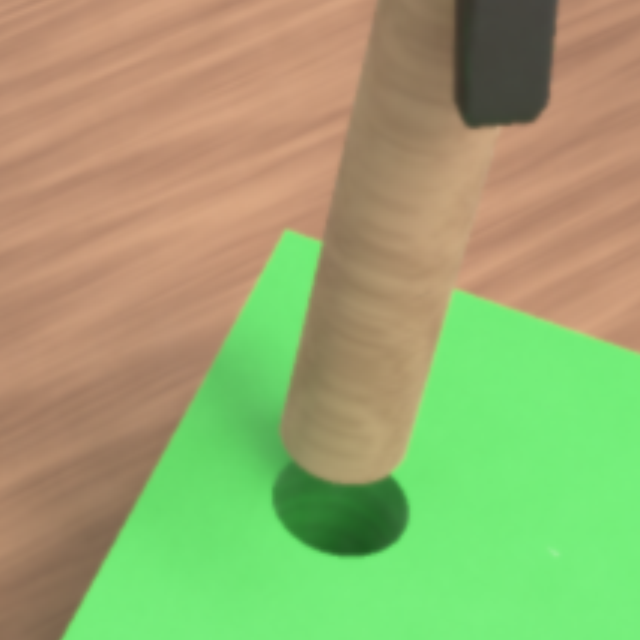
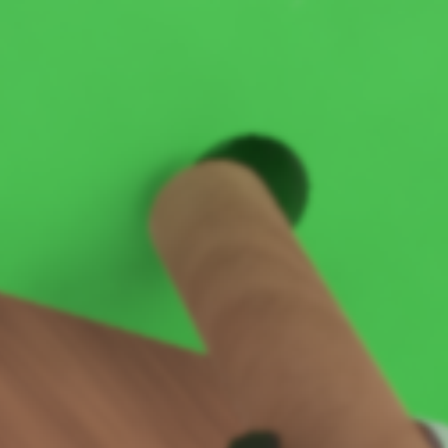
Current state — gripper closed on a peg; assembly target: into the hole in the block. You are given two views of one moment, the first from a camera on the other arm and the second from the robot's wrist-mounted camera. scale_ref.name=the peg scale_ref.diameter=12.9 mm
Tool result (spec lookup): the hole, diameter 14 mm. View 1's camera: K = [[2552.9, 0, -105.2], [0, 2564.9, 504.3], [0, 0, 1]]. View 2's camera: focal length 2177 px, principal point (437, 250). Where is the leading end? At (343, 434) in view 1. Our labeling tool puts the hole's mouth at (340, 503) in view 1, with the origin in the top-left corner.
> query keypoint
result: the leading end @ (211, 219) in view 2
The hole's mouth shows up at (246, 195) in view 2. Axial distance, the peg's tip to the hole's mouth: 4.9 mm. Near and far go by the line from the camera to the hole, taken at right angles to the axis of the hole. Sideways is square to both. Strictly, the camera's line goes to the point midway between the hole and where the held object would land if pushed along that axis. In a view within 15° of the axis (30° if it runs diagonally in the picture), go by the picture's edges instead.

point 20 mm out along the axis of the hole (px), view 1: (379, 366)
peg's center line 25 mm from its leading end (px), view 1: (389, 257)
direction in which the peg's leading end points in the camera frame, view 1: [-0.04, 0.64, 0.77]
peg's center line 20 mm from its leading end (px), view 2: (260, 307)
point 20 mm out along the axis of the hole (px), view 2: (294, 276)
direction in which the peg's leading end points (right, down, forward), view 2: [-0.32, -0.43, 0.84]
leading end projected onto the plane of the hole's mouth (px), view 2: (200, 200)
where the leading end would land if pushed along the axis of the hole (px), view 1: (334, 466)

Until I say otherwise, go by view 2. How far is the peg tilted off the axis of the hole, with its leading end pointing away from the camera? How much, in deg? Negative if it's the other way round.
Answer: -1

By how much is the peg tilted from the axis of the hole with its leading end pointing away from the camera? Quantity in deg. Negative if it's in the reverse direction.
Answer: -1

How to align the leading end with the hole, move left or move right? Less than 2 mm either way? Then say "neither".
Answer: right

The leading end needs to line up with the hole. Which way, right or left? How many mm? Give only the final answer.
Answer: 4.4 mm right

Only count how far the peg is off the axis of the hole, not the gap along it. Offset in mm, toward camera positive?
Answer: 2.2 mm

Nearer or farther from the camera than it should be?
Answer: nearer

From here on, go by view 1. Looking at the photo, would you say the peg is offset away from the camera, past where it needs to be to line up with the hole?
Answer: Yes
